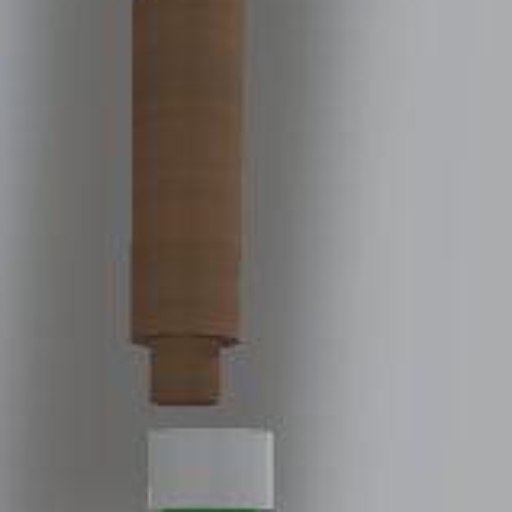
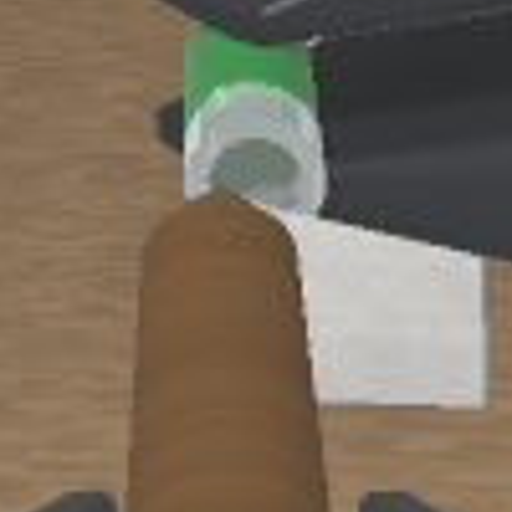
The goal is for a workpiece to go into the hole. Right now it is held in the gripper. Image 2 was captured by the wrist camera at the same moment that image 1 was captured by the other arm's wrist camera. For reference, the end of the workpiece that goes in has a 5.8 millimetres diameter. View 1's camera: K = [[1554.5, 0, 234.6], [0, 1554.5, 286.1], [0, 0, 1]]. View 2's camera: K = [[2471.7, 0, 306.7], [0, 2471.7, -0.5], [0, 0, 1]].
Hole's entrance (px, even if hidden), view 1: (210, 432)
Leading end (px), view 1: (184, 403)
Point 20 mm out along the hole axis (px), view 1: (211, 185)
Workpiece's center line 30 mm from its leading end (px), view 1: (188, 47)
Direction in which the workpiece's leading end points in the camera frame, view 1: [-0.01, 0.99, -0.17]
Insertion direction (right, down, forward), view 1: [0.00, 0.99, -0.16]
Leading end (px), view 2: (218, 228)
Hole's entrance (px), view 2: (255, 182)
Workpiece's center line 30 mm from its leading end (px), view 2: (226, 456)
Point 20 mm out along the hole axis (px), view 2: (265, 318)
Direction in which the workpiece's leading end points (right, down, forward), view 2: [-0.05, -0.34, 0.94]
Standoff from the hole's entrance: 2.5 mm
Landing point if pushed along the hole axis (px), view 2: (218, 212)
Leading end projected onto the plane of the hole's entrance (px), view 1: (184, 434)

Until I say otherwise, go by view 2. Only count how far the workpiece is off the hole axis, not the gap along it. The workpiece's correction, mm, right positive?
2.7 mm

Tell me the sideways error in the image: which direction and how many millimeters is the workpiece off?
Left, 2.7 mm

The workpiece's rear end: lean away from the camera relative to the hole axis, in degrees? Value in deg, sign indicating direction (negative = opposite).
0

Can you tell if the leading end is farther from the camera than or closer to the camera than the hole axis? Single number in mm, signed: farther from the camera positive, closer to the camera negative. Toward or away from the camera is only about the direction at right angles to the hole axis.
2.1
